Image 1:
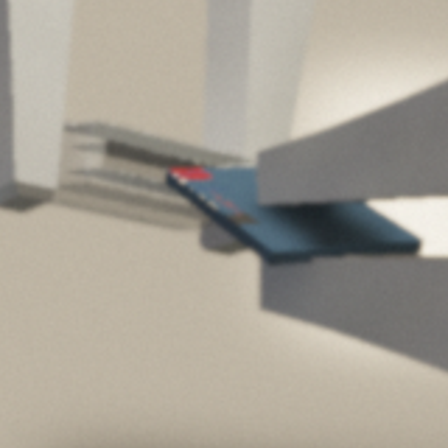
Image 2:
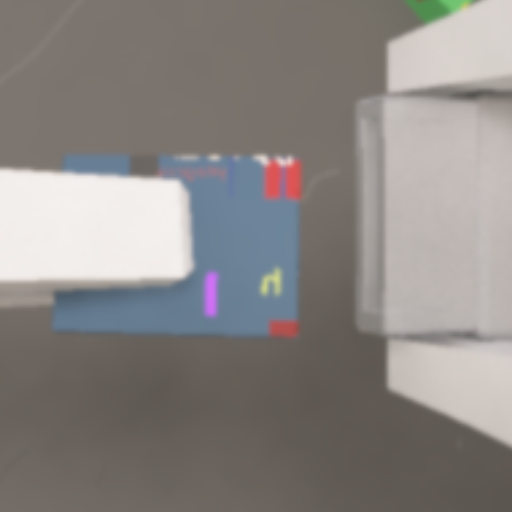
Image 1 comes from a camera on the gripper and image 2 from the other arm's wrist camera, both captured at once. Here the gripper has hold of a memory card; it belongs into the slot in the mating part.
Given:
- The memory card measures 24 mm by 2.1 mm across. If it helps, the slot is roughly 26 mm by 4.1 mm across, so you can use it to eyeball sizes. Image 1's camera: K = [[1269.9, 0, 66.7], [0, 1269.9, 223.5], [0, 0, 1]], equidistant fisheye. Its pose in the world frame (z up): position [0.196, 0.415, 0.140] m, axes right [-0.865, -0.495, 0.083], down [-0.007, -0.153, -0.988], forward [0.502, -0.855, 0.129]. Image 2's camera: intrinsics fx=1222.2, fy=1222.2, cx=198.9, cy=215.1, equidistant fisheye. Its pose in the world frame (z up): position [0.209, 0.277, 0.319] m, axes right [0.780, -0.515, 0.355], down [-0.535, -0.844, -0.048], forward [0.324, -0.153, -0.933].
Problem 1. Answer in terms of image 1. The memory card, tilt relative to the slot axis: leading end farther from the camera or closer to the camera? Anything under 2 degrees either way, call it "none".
farther
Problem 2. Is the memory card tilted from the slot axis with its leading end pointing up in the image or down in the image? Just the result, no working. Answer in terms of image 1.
up
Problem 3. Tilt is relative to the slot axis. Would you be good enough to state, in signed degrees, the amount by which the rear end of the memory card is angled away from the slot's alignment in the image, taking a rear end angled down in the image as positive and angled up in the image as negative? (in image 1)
+21°
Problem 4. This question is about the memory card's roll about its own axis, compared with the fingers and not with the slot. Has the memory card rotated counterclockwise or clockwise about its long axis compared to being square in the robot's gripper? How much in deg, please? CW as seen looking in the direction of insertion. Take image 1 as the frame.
counterclockwise, 2 degrees
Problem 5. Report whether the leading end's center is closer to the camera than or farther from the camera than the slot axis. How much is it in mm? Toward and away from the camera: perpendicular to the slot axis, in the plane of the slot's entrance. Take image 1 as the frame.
farther, 4.0 mm
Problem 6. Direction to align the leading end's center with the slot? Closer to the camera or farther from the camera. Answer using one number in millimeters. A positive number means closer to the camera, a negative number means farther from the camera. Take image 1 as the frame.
4.0
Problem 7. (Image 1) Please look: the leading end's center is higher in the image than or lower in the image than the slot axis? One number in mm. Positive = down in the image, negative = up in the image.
1.1
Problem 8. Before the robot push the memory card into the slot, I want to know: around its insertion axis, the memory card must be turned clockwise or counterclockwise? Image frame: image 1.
Clockwise
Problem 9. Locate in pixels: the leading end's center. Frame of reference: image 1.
[237, 173]
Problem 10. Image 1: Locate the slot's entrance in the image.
[177, 171]
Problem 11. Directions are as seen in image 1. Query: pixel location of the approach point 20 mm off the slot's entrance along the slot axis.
[252, 163]
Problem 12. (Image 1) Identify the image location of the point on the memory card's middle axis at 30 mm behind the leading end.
[342, 247]
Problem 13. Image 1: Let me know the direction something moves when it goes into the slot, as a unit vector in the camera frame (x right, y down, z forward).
[-0.46, 0.02, 0.89]
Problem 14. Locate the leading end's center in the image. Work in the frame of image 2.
[298, 247]
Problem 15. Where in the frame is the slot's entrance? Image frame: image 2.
[370, 215]
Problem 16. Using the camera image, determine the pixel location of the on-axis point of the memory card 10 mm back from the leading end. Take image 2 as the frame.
[222, 245]
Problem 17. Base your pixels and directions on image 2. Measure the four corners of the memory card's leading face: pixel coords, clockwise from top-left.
[300, 157], [300, 162], [297, 338], [297, 336]
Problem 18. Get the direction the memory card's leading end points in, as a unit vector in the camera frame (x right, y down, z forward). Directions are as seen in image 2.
[1.00, 0.02, -0.09]
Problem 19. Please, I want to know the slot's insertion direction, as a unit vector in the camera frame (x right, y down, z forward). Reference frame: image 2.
[0.95, 0.00, 0.30]
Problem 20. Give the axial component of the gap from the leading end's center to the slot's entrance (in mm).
10.4 mm
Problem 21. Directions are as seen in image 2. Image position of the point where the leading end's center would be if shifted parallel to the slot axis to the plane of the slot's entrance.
[370, 246]
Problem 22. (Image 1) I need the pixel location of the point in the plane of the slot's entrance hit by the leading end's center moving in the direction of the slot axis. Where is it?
[199, 176]
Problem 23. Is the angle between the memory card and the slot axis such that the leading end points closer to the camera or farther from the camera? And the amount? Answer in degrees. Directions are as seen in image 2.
closer, 22 degrees
